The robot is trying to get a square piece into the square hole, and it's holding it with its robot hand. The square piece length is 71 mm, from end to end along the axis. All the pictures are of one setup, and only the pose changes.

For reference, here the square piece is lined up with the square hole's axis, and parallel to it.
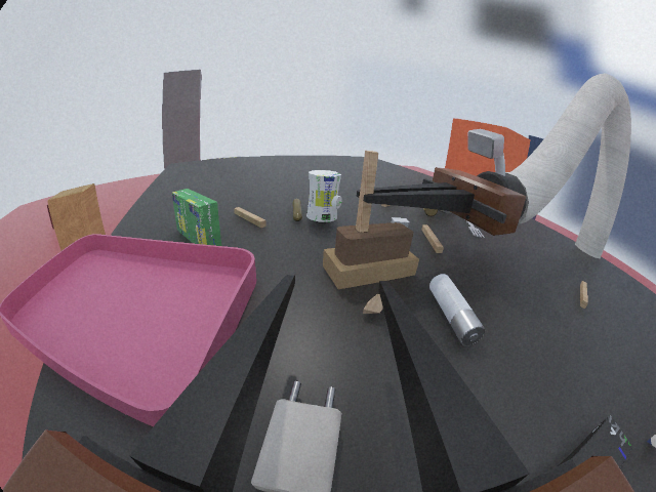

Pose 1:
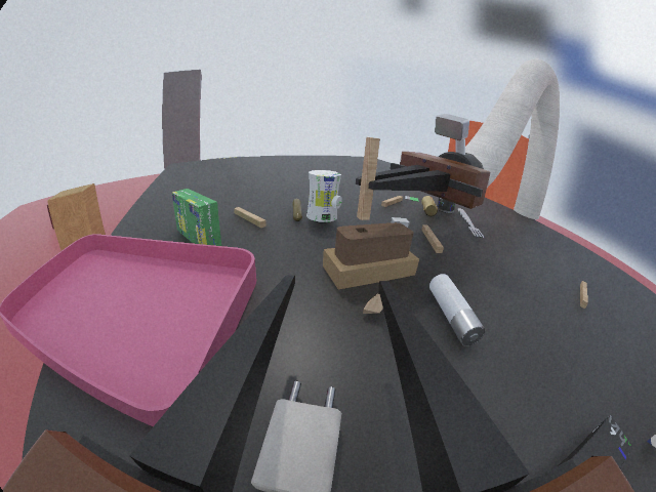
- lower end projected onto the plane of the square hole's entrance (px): (361, 229)

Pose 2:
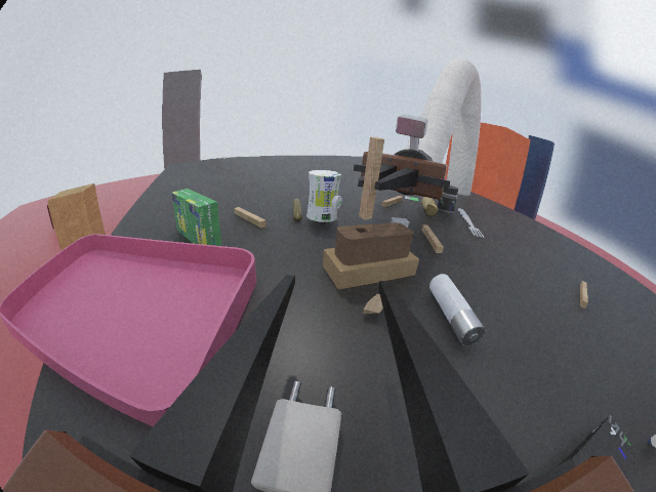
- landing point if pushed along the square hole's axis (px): (363, 229)

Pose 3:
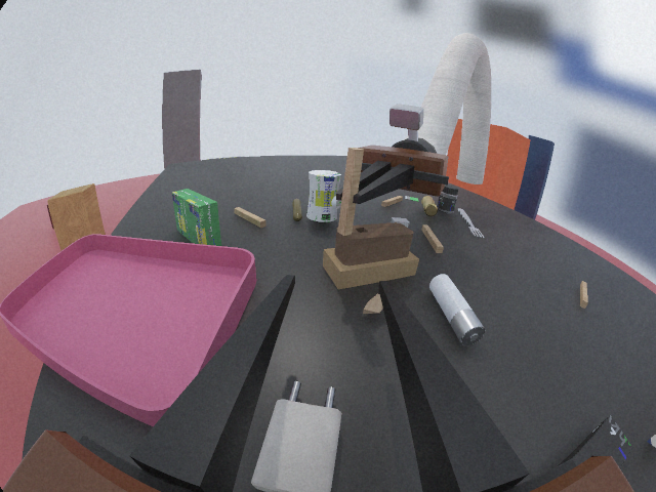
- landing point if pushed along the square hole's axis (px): (344, 235)

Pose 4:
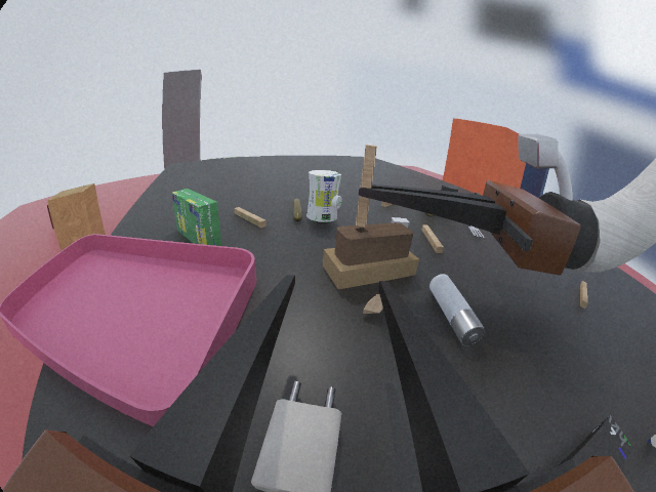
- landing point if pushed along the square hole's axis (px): (360, 229)

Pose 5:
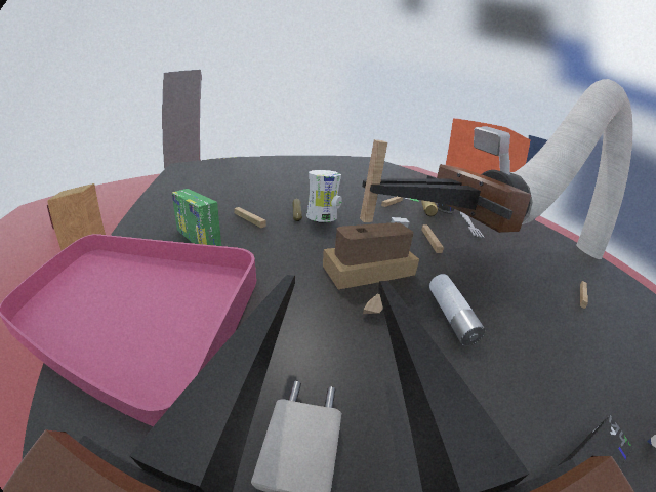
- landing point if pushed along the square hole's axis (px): (364, 230)

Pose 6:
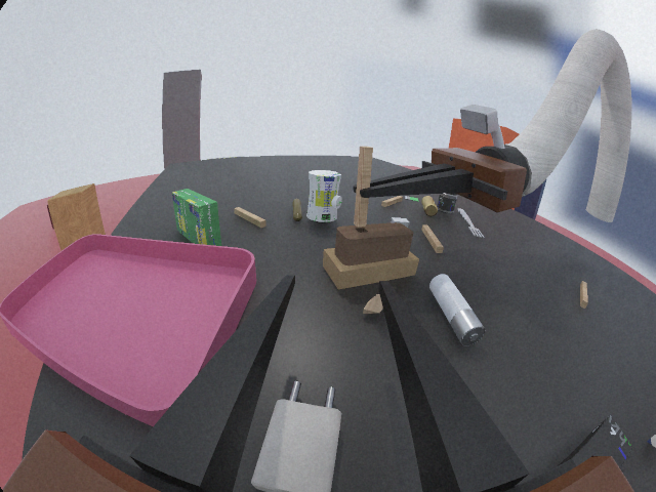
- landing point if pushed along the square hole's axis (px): (359, 228)
